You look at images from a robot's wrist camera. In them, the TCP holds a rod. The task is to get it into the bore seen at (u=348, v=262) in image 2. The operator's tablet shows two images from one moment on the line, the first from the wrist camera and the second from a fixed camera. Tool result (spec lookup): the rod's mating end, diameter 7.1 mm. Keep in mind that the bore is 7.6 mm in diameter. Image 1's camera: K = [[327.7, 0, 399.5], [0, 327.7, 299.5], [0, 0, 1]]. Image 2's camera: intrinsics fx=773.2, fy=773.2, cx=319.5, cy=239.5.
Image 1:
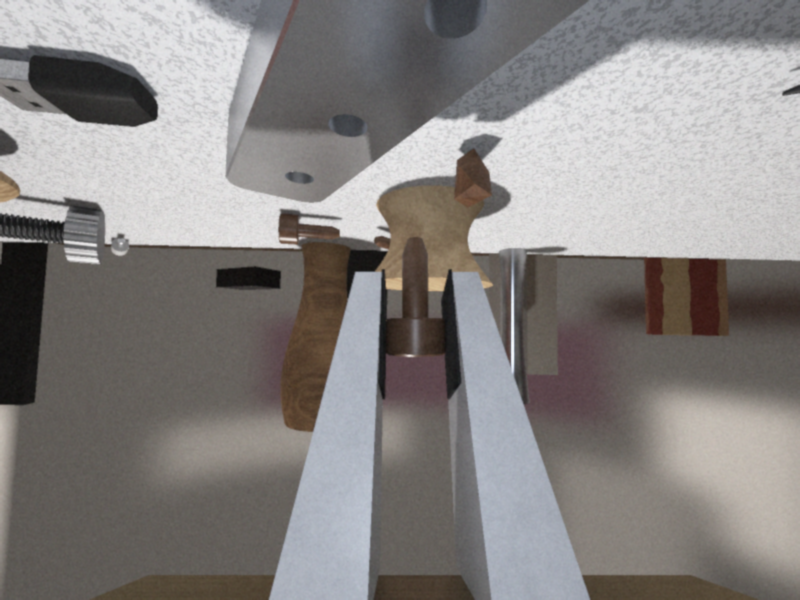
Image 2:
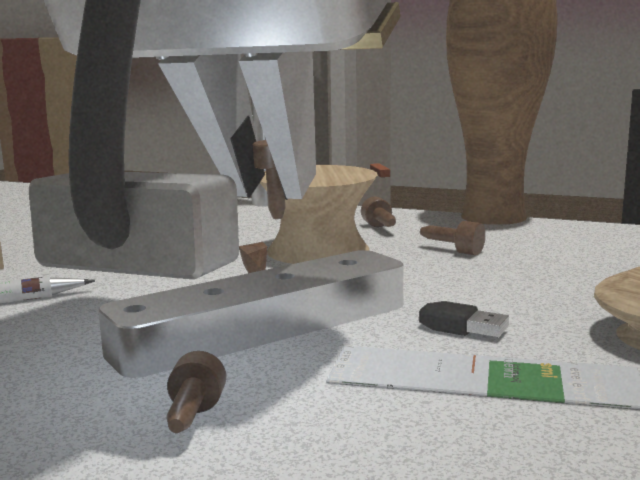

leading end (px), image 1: [415, 239]
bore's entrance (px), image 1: [299, 177]
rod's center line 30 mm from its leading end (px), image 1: [415, 348]
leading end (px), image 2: [277, 218]
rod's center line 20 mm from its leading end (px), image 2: [274, 170]
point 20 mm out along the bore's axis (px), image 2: [347, 213]
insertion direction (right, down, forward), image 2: [0.02, 0.97, 0.26]
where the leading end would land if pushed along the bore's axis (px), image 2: [278, 254]
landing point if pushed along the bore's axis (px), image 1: [415, 184]

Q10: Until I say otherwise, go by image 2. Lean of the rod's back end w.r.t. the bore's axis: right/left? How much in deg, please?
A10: left, 2 degrees

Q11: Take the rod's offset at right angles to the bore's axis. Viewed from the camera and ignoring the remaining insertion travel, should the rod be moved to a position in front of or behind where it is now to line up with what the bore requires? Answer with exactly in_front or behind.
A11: in_front

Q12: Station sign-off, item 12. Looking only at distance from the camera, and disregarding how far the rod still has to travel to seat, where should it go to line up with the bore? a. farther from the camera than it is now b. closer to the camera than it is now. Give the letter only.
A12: b
